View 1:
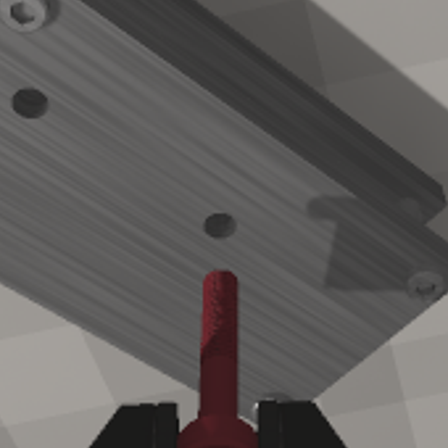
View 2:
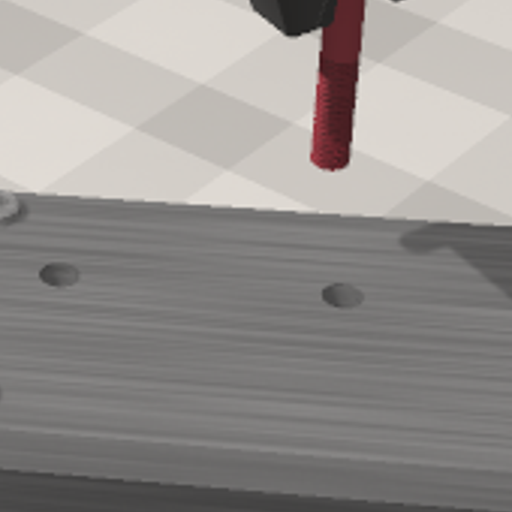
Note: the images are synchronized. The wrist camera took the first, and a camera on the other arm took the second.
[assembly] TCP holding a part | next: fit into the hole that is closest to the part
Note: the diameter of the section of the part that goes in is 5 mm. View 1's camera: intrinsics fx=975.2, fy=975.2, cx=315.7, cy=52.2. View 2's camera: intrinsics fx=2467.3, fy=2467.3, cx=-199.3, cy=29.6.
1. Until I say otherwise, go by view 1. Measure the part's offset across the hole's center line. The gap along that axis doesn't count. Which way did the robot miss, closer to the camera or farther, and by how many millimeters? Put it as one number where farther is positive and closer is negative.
-4.9 mm
